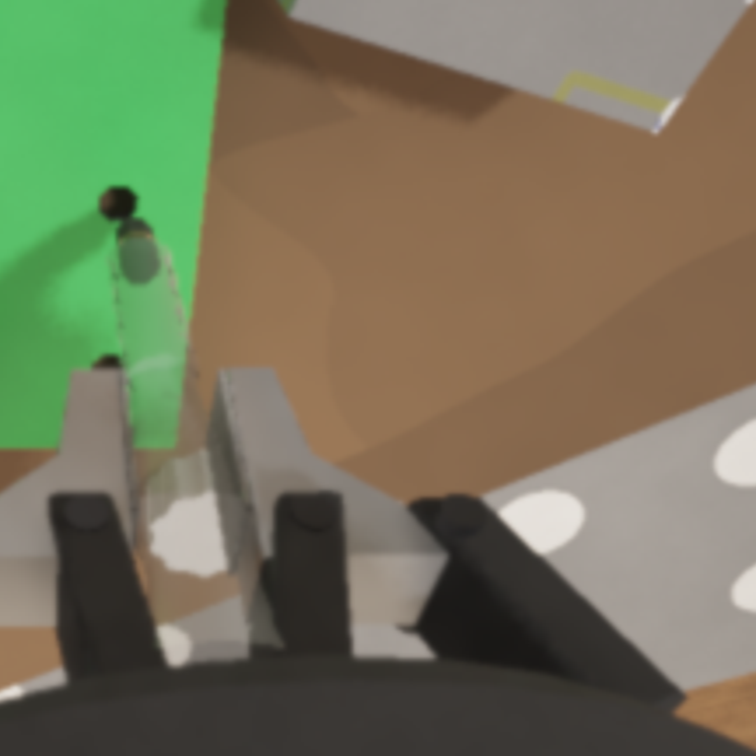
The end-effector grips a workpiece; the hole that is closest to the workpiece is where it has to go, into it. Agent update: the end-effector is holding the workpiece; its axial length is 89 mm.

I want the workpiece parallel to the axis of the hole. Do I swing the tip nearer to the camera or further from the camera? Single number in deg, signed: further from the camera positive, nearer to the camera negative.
-3

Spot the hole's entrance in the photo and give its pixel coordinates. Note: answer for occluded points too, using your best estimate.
(118, 203)

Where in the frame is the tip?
(133, 232)

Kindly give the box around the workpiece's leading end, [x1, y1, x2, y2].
[115, 215, 152, 249]

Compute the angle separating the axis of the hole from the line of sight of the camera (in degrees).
27

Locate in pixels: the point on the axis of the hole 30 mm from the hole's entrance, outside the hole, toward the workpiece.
(132, 295)

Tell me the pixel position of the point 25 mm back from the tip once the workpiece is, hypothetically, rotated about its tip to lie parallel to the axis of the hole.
(147, 316)

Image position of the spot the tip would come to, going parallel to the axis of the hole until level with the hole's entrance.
(128, 202)
